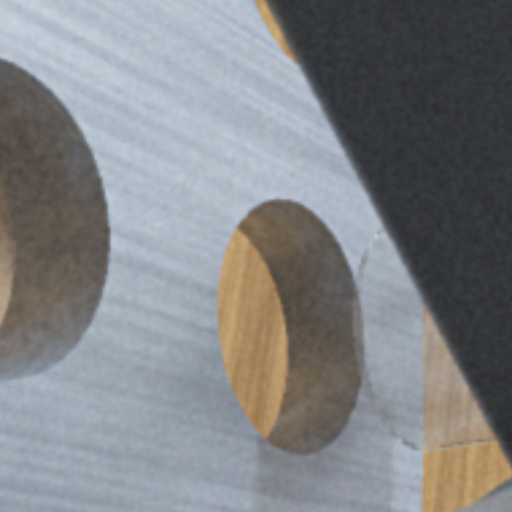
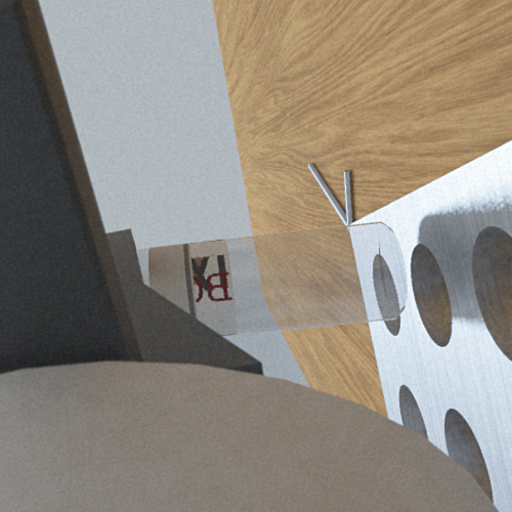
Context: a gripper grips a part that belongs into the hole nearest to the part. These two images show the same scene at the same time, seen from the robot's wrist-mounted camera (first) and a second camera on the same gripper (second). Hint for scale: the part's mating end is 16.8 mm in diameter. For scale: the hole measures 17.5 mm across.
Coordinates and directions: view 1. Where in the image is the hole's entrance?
(296,325)

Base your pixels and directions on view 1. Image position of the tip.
(404,333)

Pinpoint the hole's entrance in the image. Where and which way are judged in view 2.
(429,295)

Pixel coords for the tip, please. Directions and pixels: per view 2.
(392,269)

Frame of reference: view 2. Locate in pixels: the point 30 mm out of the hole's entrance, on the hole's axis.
(249,322)

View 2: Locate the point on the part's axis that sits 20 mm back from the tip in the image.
(271,282)

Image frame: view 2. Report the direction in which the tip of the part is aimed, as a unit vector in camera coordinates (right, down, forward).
[0.98, -0.12, -0.15]

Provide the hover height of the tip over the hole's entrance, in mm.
5.1

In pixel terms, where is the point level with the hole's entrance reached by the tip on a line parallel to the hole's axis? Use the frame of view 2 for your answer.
(423,264)

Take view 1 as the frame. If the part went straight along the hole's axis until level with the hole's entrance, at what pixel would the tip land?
(337,345)

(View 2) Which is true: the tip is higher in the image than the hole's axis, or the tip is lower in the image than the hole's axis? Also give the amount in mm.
5.2 mm higher

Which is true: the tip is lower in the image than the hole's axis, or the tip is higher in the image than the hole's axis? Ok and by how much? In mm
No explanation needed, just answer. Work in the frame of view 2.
5.2 mm higher
